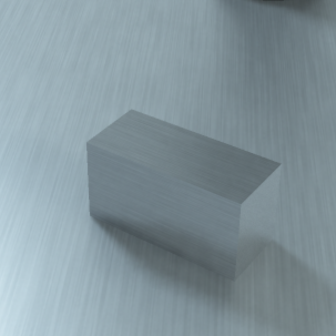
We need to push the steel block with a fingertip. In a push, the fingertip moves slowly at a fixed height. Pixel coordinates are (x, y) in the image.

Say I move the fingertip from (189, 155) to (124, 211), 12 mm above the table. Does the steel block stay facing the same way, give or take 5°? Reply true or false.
false
